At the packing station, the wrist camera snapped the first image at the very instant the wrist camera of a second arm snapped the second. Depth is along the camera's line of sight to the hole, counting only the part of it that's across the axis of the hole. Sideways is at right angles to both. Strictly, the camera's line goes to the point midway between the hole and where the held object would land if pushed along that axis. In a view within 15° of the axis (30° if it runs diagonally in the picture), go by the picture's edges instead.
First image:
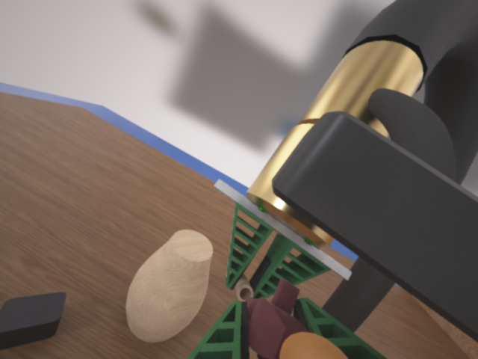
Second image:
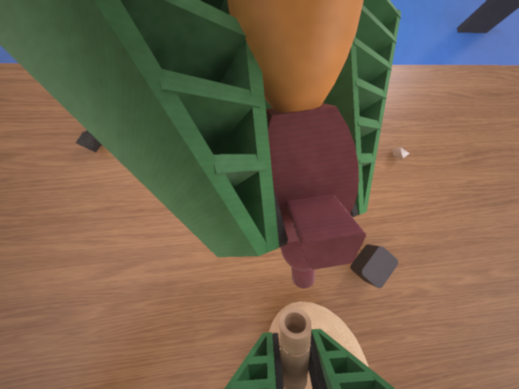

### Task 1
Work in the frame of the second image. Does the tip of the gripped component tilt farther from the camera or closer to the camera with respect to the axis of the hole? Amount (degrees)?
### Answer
Farther, 9°

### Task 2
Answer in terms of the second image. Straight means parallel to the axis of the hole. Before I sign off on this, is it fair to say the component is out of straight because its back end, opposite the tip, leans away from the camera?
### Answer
No

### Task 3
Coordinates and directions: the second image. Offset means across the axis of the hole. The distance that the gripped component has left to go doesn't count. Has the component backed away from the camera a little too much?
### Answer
No

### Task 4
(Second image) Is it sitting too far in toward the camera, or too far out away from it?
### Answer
Too far in toward the camera

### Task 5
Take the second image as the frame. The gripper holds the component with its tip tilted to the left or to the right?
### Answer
The tip is tilted to the right.

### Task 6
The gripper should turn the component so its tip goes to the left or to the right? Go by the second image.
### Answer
So the tip goes to the left.
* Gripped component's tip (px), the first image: [249, 303]
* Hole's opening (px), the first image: [245, 294]
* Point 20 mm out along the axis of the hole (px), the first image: [251, 311]
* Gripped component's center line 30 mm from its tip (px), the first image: [280, 337]
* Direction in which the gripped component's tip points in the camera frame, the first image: [-0.27, 0.29, 0.92]
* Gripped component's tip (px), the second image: [303, 278]
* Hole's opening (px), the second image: [295, 322]
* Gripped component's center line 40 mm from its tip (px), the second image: [296, 82]
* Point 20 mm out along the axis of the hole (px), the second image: [296, 265]
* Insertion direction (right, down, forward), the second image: [0.04, 0.92, 0.39]
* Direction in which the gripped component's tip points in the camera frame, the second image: [0.12, 0.85, 0.51]
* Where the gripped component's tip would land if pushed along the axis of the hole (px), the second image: [301, 326]
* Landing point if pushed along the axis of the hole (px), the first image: [244, 290]
